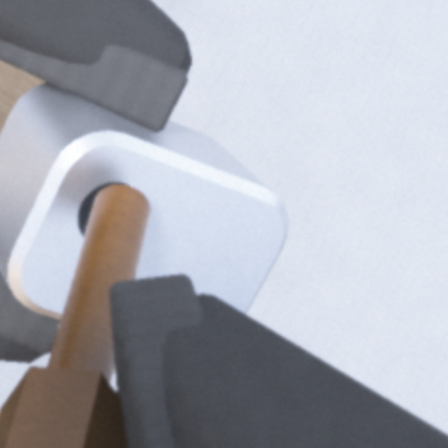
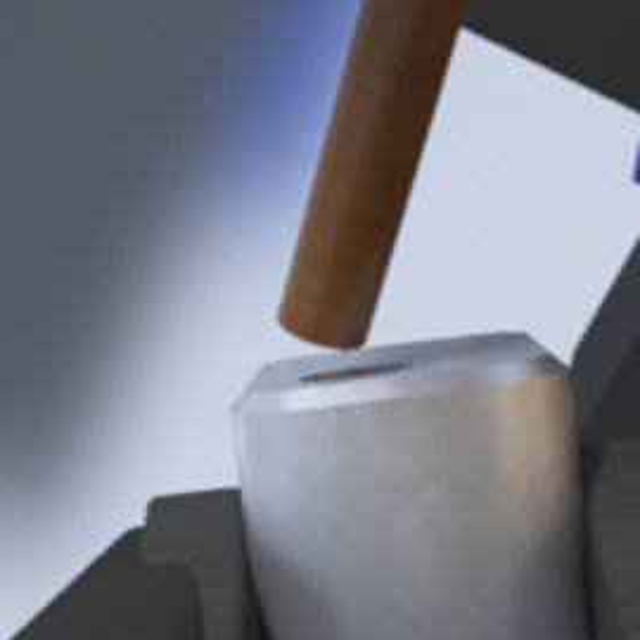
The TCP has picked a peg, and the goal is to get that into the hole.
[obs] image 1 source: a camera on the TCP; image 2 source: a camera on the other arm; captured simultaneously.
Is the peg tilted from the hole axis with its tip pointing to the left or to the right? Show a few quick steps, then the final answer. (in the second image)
Tip at [322, 328]
10 mm back along its center line: [370, 158]
If it were straight, that would be at [298, 145]
The difference has a component of 68.7 px to the right
At about 18.62 px/mm, that's 68.7 / 18.62 = 3.7 mm
Its rear end leans asin(3.7 / 10) = 22° that way, so its tip points to the left
Answer: Left
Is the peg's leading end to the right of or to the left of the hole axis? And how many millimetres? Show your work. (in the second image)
Tip at [322, 328], hole at [356, 372]
Gap along the axis ≈ 2.7 mm
Pushed straight in, it lands at [328, 377]
Its miss has a component of 29.0 px to the left
Scale that way ≈ 17.85 px/mm
Offset = 29.0 / 17.85 = 1.6 mm
Answer: Left, 1.6 mm
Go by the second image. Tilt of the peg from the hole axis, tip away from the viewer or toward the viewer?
Away
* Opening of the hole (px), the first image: [110, 214]
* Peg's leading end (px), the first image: [122, 208]
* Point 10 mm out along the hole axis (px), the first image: [147, 259]
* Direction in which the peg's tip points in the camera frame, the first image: [0.23, -0.66, 0.71]
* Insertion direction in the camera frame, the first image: [-0.23, -0.49, 0.84]
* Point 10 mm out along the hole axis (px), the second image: [334, 192]
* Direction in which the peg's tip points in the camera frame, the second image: [-0.25, 0.83, 0.49]
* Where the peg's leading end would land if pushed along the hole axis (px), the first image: [112, 197]
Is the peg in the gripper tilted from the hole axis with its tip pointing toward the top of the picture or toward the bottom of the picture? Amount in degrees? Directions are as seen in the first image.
Up, 12°
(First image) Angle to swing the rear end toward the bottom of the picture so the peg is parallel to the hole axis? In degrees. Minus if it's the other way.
-12
